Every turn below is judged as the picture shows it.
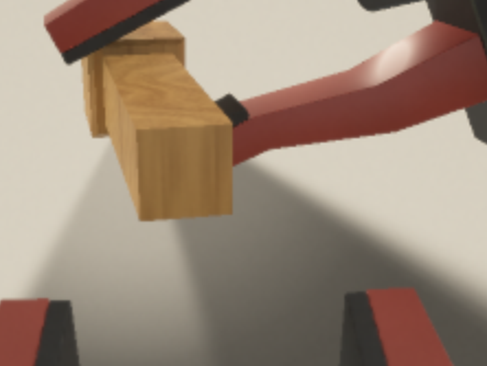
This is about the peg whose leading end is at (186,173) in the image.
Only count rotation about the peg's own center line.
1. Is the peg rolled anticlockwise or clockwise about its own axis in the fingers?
clockwise
